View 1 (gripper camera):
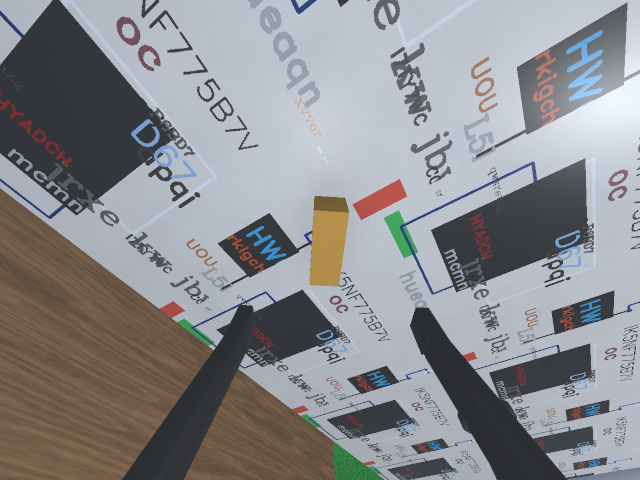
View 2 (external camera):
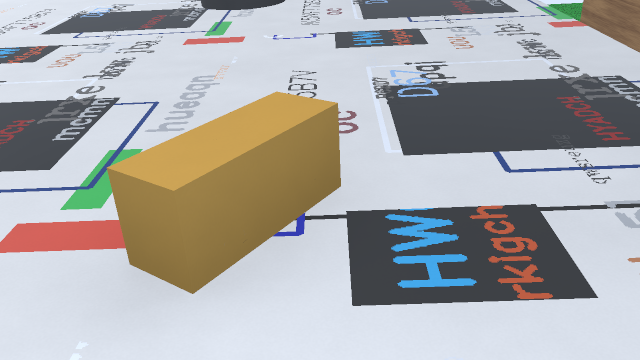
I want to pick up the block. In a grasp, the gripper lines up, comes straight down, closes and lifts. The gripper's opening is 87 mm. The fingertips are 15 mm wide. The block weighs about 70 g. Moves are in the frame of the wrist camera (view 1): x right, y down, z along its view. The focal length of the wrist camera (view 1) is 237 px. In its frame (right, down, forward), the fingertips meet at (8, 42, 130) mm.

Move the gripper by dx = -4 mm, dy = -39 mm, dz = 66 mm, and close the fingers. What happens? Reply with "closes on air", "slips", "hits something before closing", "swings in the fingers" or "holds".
closes on air
